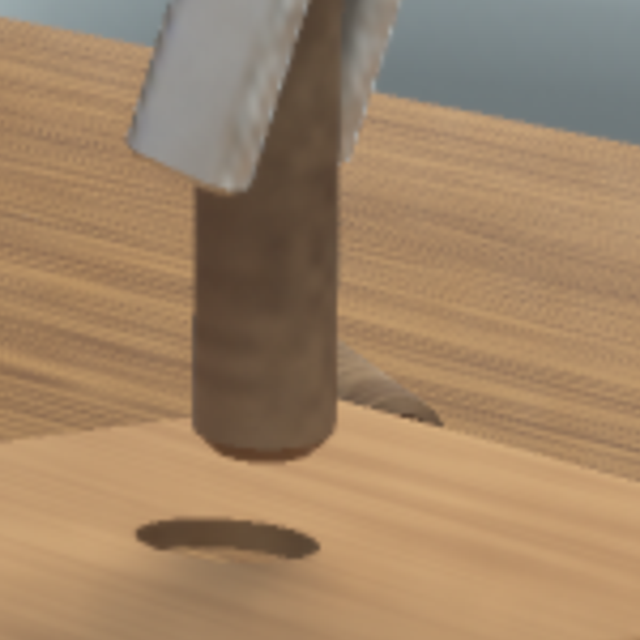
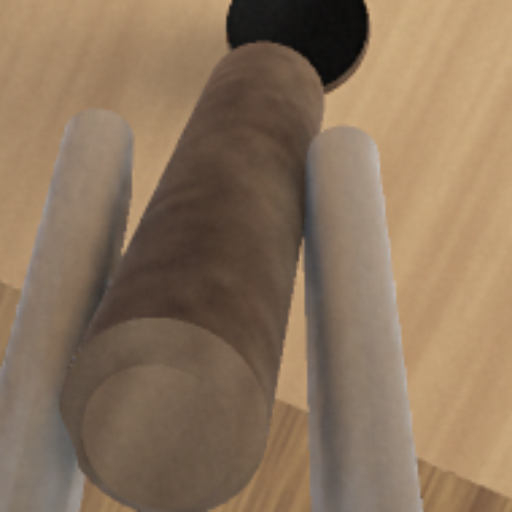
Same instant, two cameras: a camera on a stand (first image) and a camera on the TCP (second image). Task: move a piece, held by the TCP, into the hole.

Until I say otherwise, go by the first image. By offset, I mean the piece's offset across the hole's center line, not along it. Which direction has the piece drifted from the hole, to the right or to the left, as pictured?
It has drifted to the right.
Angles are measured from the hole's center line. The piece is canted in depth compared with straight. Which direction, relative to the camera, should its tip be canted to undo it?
Toward the camera
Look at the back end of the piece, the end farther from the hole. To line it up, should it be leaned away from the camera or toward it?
Away
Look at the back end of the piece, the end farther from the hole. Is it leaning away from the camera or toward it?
Toward it
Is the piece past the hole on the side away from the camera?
No
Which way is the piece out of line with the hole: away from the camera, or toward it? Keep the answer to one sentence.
It is out of line toward the camera.
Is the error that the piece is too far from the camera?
No
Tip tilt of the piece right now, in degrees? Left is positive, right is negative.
-3°
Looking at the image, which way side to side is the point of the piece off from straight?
Right
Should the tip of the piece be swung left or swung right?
It should be swung left.
